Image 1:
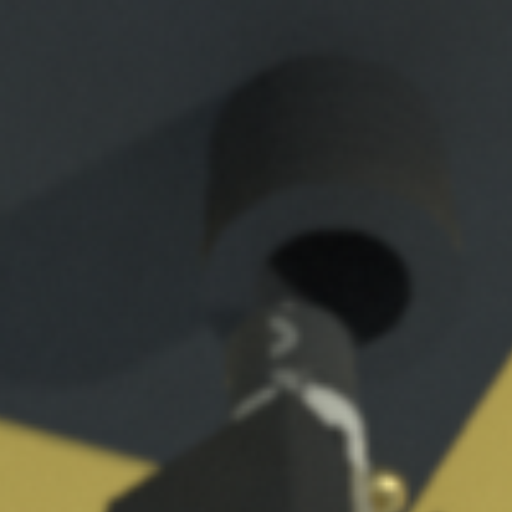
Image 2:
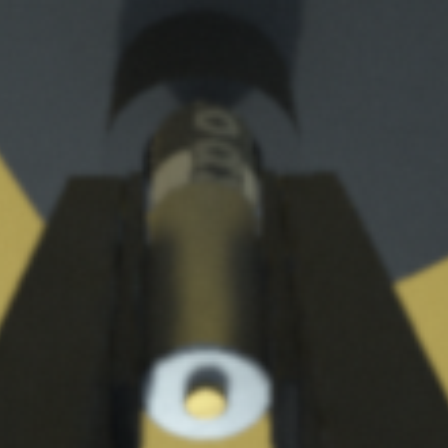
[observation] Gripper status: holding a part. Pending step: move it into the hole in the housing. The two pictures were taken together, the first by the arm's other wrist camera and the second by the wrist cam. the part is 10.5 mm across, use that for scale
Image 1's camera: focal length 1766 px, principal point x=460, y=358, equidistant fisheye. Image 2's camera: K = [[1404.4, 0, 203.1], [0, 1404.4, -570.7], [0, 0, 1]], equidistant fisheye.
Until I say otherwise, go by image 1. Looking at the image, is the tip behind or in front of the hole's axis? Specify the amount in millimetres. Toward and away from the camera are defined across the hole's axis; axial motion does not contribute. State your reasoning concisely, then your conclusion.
Image 1: tip at x=288, y=351, hole at x=333, y=291
Image 2: tip at x=203, y=142, hole at x=202, y=164
Let g be the gap along the axis, d the offset away from image 1's camera, and s the offset to the right in image 1
s ≈ -3.9 mm
In image 1 it looks 4.8 mm out along the axis: 0.62 g + 0.78 d + 0.02 s = 4.8
In image 2 it looks -2.4 mm out along the axis: 0.47 g - 0.54 d + 0.7 s = -2.4
Solving: g = 4.1 mm, d = 3.0 mm
Answer: behind, 3.0 mm

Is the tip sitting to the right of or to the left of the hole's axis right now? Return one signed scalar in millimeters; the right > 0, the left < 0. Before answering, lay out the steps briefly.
Tip at x=288, y=351, hole at x=333, y=291
Gap along the axis ≈ 4.1 mm
Pushed straight in, it lands at x=287, y=319
Its miss has a component of 46.6 px to the left
Scale that way ≈ 11.82 px/mm
Offset = 46.6 / 11.82 = 3.9 mm
Answer: -3.9

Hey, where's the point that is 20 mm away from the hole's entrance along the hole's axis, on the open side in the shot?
x=342, y=455

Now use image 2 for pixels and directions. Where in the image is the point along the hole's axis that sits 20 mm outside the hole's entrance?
x=203, y=255

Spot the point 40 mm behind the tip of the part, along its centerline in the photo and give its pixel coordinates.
x=205, y=366

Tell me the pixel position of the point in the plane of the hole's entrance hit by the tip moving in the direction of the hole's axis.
x=202, y=126
